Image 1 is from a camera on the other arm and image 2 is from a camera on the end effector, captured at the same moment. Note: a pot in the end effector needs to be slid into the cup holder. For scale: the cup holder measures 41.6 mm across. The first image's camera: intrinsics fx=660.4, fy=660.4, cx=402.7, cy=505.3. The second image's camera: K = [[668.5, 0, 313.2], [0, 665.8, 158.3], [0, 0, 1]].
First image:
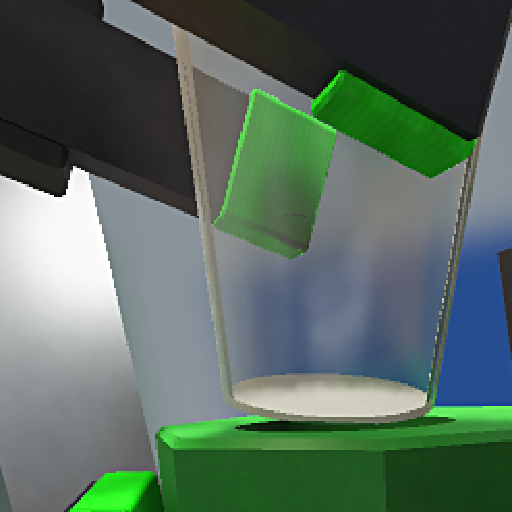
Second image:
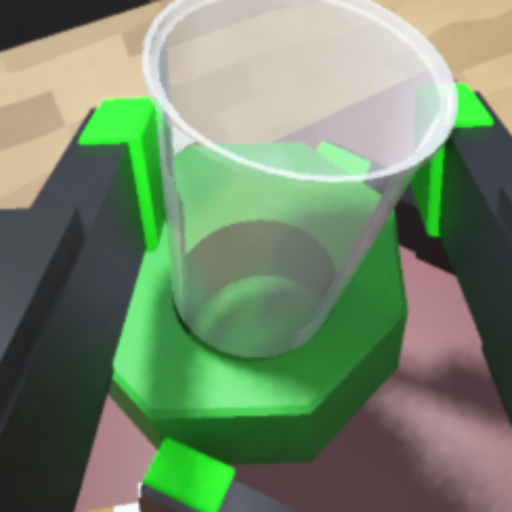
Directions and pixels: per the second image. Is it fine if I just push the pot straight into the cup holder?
Not yet. Tilt the pot's rear end 12° left, pivoting on its tip. Shift the pot 0.29 cm away from the camera. Then slide it straight in.
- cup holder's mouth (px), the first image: [346, 422]
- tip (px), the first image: [330, 397]
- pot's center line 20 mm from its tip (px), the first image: [333, 285]
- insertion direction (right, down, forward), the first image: [0.03, 0.98, 0.19]
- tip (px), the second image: [253, 283]
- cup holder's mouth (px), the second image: [255, 284]
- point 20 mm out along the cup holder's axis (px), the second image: [249, 236]
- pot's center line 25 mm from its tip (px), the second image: [268, 220]
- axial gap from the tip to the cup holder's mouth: 0.48 cm
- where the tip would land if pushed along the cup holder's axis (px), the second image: [255, 294]
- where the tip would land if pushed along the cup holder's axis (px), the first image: [332, 423]
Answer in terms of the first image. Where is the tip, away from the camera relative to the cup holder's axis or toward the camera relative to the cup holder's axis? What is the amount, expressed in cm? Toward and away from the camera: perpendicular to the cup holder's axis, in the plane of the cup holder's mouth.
0.10 cm toward
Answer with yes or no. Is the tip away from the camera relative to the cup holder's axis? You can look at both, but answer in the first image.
no
